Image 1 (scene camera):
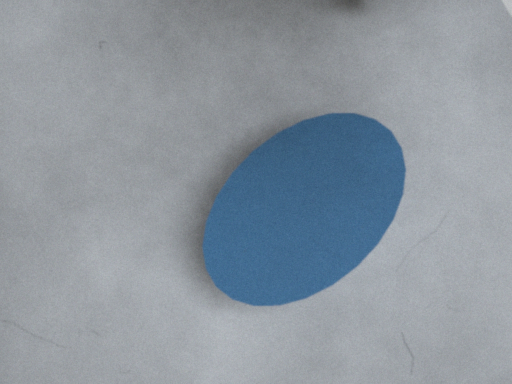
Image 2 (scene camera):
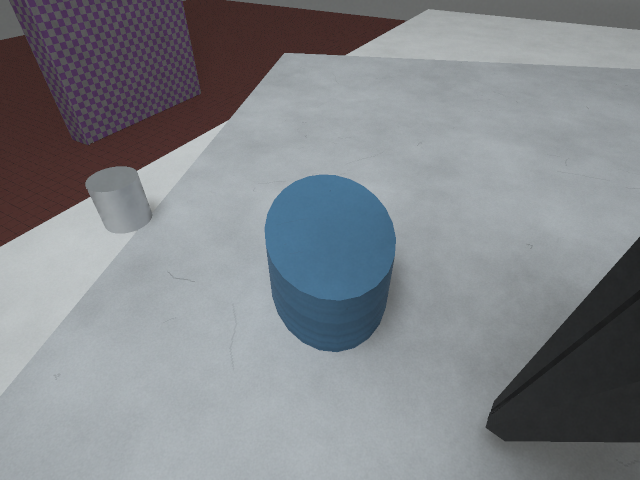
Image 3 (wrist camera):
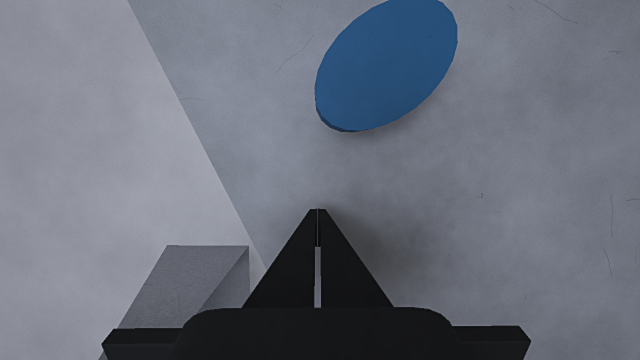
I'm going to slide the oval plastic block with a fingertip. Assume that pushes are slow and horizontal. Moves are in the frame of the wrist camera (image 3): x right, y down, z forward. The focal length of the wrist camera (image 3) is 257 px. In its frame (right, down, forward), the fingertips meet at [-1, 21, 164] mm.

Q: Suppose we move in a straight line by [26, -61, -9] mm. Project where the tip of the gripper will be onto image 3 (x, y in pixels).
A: [361, 112]

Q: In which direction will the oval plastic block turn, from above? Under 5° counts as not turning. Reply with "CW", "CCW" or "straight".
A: straight

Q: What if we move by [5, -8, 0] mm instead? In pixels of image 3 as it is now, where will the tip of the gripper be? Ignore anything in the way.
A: [325, 200]

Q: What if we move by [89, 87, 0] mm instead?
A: [456, 348]
